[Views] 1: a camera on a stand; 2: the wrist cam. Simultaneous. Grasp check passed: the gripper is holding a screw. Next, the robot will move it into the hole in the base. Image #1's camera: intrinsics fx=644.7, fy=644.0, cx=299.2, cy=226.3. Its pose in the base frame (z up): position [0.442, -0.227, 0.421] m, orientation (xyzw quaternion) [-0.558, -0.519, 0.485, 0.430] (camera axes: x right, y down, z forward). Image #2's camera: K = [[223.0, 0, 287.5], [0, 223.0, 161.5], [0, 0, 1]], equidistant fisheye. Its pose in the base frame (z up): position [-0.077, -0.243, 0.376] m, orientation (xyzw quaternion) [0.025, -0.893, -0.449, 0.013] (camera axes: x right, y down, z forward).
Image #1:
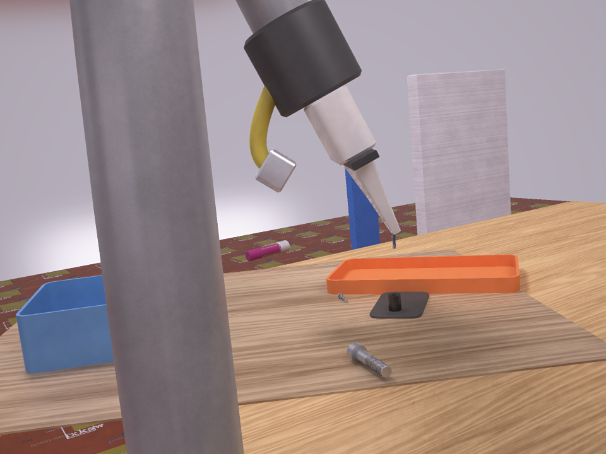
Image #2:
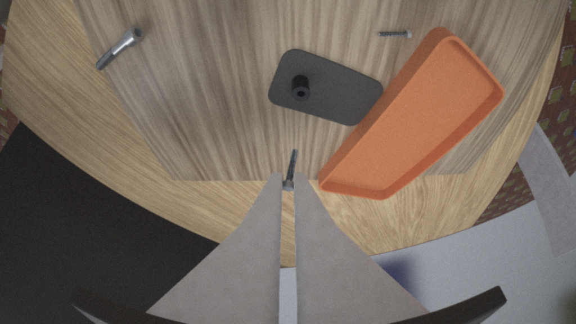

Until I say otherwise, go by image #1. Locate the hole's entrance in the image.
(394, 294)
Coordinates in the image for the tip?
(394, 248)
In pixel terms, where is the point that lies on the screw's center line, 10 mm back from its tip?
(394, 236)
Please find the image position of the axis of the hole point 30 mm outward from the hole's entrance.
(391, 260)
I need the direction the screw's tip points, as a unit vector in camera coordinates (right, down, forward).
[0.07, 0.94, 0.33]
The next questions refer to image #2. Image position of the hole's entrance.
(301, 94)
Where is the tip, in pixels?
(295, 150)
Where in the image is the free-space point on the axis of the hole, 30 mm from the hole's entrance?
(303, 130)
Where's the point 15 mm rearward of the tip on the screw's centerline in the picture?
(289, 177)
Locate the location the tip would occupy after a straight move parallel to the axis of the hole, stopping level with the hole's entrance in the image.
(293, 97)
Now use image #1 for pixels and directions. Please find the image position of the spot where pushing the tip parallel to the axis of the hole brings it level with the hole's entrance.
(397, 295)
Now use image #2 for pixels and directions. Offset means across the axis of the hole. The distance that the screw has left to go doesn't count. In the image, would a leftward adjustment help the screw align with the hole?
No
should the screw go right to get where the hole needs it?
yes
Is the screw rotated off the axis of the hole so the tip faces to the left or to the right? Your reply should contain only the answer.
right
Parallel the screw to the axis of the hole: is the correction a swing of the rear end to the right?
yes
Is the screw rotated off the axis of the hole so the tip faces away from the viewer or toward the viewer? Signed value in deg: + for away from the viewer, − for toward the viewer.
0
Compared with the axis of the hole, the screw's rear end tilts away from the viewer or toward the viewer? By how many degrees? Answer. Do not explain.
0°
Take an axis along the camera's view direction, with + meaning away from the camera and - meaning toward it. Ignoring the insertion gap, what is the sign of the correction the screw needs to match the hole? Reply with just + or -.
-
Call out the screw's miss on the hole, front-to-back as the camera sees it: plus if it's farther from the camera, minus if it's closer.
+2 mm
